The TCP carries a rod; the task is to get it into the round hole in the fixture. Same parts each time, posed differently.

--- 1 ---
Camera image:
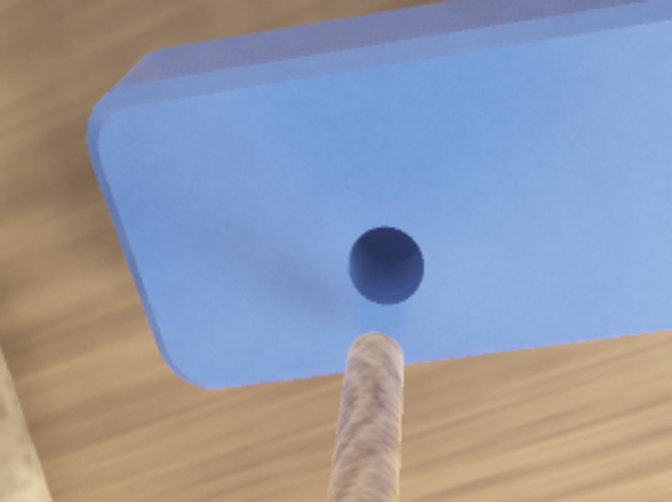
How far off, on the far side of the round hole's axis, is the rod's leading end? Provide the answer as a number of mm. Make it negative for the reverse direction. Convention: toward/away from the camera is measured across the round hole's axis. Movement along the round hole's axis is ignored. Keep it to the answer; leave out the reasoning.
9
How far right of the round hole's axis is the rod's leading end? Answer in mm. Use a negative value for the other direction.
0
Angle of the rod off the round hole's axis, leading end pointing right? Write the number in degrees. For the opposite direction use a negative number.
0
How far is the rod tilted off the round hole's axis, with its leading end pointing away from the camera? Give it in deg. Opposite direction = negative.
0
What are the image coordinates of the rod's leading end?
(375, 359)

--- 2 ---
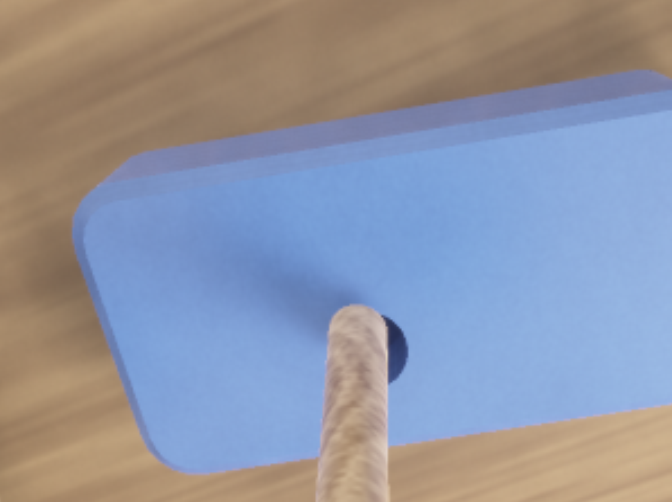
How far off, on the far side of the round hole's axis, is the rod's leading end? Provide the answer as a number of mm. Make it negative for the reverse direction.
-3
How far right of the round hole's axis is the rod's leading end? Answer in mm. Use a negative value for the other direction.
-2
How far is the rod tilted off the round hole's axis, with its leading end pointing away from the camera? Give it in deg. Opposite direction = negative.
-10
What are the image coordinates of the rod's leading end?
(357, 332)

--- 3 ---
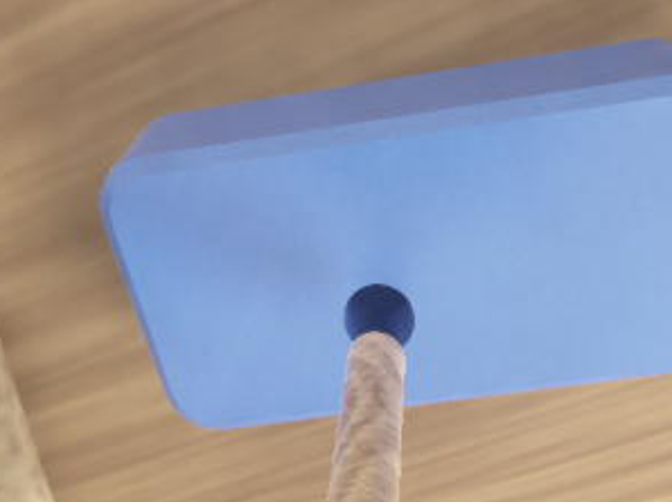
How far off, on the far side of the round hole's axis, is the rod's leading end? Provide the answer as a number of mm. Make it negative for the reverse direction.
1
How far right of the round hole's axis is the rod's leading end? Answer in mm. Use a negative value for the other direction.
0
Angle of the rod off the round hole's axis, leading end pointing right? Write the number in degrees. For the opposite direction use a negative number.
0
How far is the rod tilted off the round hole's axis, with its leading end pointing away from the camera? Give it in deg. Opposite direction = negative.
0
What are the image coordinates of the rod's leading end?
(376, 360)

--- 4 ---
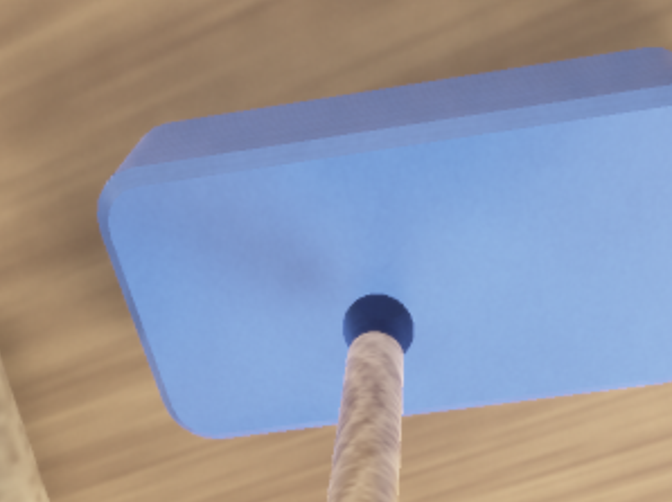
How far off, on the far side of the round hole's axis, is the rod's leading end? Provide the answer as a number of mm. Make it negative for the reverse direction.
0
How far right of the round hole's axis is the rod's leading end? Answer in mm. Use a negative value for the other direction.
0
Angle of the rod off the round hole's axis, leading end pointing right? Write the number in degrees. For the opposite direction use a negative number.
0
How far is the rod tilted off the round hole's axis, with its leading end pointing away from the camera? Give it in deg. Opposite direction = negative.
0
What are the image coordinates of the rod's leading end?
(375, 359)
